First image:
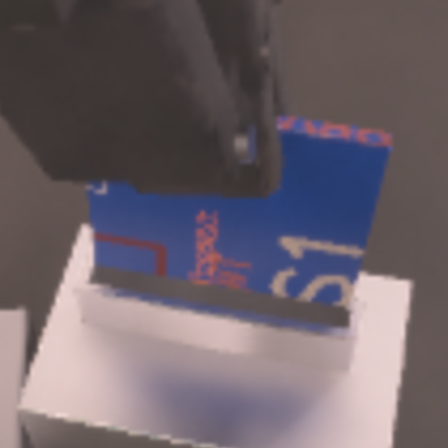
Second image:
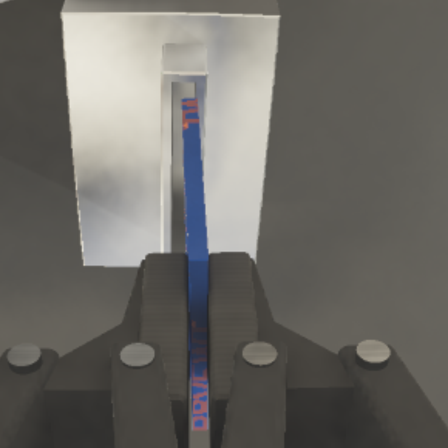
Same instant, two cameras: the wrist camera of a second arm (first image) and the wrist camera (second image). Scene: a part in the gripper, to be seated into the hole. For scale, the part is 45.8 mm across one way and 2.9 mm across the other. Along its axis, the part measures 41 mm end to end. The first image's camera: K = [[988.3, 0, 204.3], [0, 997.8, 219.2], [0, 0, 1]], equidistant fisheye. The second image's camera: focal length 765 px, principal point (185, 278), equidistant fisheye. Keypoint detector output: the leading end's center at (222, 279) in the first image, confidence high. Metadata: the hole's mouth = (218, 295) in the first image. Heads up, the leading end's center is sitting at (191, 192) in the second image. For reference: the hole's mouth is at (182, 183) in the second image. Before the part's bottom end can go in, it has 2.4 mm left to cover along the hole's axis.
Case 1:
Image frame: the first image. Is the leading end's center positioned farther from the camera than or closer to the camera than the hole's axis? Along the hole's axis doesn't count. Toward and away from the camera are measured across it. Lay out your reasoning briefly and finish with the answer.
The first image: leading end at (222, 279), hole at (218, 295)
The second image: leading end at (191, 192), hole at (182, 183)
Let g be the gap along the axis, d the offset away from the first image's camera, and s the offset to the right in the first image
s ≈ 0.8 mm
In the first image it looks 2.8 mm out along the axis: 0.54 g + 0.84 d = 2.8
In the second image it looks 1.8 mm out along the axis: 0.61 g - 0.18 d + 0.77 s = 1.8
Solving: g = 2.5 mm, d = 1.8 mm
Answer: Farther

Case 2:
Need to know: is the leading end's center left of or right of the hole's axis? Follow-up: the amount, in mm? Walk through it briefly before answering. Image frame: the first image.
Leading end at (222, 279), hole at (218, 295)
Gap along the axis ≈ 2.4 mm
Pushed straight in, it lands at (222, 287)
Its miss has a component of 4.4 px right
Scale that way ≈ 5.62 px/mm
Offset = 4.4 / 5.62 = 0.8 mm
Answer: Right, 0.8 mm

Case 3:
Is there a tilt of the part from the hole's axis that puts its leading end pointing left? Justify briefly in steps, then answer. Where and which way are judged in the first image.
Leading end at (222, 279)
20 mm back along its center line: (228, 207)
If it were straight, that would be at (221, 209)
The difference has a component of 6.2 px right
At about 6.24 px/mm, that's 6.2 / 6.24 = 1.0 mm
Its tail end leans asin(1.0 / 20) = 3° that way, so its leading end points left
Answer: Yes

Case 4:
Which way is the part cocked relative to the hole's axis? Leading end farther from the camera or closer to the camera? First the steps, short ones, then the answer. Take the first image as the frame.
If it were straight, the part would be seen about 34° from end-on
It's seen about 35° from end-on
Its tail end leans 35 - 34 = 1° farther from the camera, so its leading end points closer to the camera
Answer: Closer
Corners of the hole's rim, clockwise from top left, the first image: (94, 262), (352, 307), (348, 329), (87, 283)
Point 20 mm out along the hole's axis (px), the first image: (217, 228)
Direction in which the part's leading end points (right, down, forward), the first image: [-0.03, 0.62, 0.78]
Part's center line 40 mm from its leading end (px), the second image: (199, 353)
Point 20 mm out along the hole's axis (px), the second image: (180, 251)
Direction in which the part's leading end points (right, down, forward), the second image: [-0.03, -0.73, 0.68]
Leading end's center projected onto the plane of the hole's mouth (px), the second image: (191, 185)

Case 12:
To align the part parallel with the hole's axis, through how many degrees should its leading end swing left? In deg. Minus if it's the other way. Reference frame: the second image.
-2

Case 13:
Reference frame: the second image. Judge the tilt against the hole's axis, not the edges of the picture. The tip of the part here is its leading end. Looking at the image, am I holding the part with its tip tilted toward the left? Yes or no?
Yes
